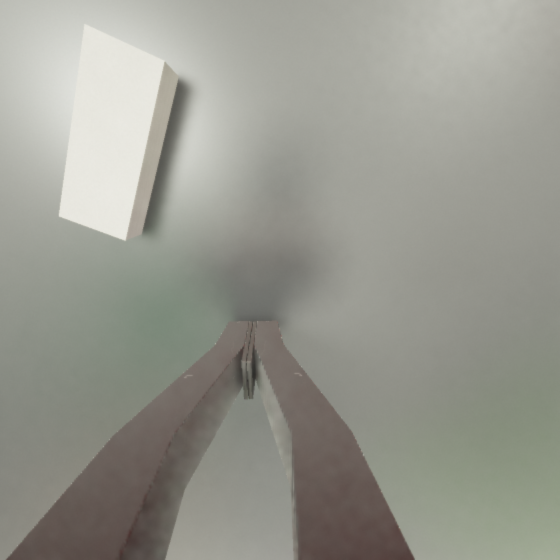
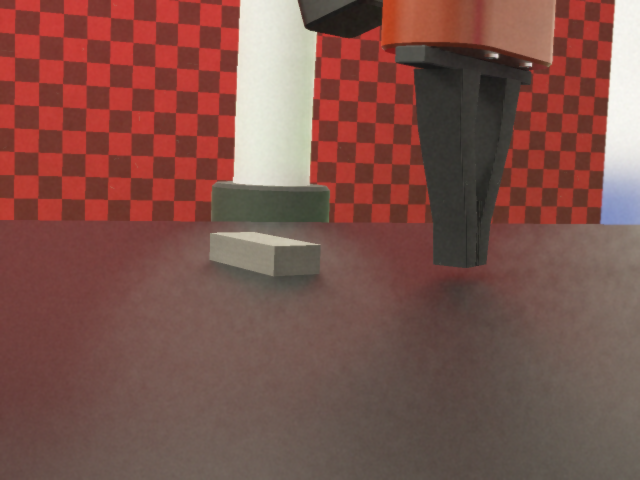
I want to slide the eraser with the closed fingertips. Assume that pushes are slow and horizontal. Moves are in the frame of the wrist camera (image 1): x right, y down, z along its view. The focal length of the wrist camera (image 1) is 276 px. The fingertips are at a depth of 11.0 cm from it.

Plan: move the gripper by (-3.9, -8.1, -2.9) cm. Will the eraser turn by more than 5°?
Yes.
